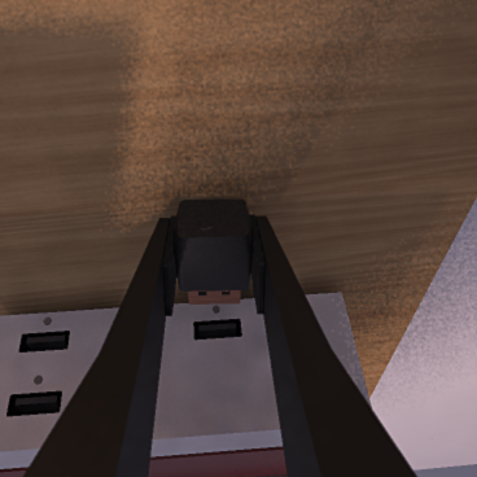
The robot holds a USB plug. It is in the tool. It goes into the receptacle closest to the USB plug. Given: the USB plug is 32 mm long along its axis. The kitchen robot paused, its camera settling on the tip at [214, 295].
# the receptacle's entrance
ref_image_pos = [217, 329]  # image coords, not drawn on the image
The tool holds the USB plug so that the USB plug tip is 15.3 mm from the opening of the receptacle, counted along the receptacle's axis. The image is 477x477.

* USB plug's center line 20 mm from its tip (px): [213, 251]
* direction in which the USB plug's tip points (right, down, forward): [0.01, 0.68, 0.73]
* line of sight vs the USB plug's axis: 26°
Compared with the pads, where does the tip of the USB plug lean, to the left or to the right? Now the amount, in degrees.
0°
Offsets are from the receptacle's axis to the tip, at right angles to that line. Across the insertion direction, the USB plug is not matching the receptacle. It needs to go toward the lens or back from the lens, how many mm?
Toward the lens, 2 mm.
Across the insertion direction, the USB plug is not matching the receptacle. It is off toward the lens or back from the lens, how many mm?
Back from the lens, 2 mm.
